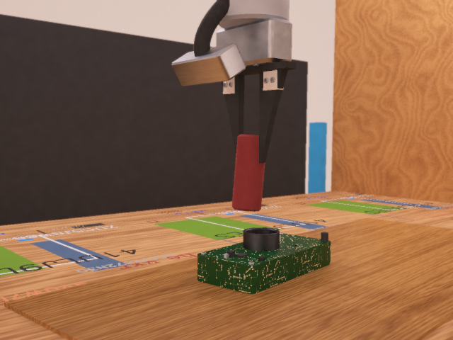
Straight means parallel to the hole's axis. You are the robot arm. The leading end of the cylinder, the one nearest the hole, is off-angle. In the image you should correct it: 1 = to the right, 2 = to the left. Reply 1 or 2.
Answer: 1

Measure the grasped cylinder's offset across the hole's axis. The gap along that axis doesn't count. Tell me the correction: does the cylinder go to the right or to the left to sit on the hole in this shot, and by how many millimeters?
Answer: To the right, 14.2 millimeters
